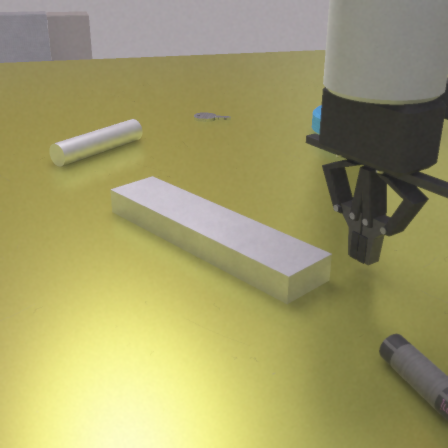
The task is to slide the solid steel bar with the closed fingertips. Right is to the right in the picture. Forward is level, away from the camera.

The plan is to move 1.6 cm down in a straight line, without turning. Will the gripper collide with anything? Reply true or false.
true
